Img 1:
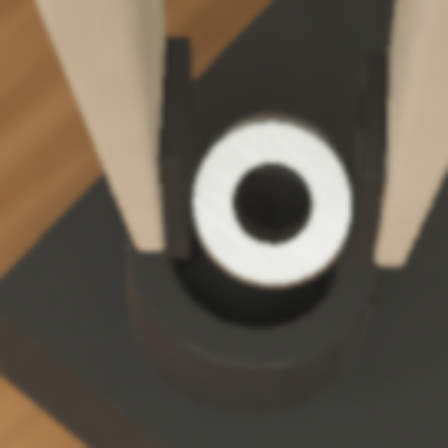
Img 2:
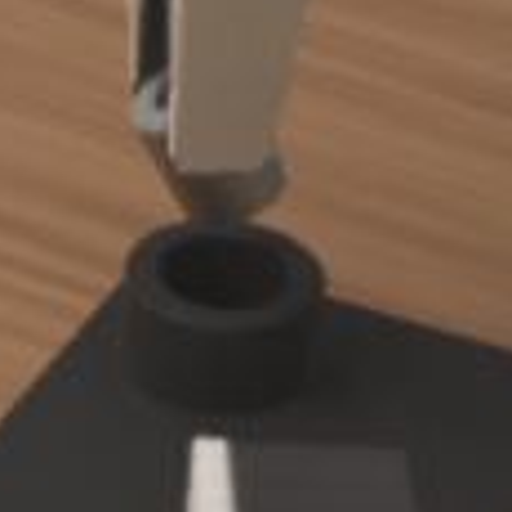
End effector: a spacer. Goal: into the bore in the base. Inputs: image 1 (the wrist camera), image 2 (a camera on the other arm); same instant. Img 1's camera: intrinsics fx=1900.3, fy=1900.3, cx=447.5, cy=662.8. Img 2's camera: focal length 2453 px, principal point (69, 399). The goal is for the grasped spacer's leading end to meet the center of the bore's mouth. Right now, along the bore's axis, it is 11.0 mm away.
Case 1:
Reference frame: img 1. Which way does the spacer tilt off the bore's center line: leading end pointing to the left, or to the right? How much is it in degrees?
0 degrees
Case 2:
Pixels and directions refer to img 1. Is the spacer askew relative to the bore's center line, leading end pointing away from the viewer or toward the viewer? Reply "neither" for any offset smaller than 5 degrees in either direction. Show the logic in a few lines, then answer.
Leading end at (274, 191)
10 mm back along its center line: (273, 199)
If it were straight, that would be at (283, 135)
The difference has a component of 57.3 px toward the viewer
At about 11.4 px/mm, that's 57.3 / 11.4 = 5.0 mm
Its rear end leans asin(5.0 / 10) = 30° that way, so its leading end points away from the viewer
Answer: Away
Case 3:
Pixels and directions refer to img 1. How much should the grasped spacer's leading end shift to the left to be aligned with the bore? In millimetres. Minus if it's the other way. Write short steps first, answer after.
Leading end at (274, 191), bore at (256, 246)
Gap along the axis ≈ 11.0 mm
Pushed straight in, it lands at (266, 245)
Its miss has a component of 10.2 px to the right
Scale that way ≈ 11.08 px/mm
Offset = 10.2 / 11.08 = 0.9 mm
Answer: 0.9
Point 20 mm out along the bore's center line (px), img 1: (270, 141)
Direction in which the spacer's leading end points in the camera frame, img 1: [-0.08, -0.30, 0.95]
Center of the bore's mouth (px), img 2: (225, 270)
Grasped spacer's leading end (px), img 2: (237, 191)
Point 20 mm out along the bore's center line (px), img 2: (240, 116)
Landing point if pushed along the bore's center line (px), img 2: (228, 274)
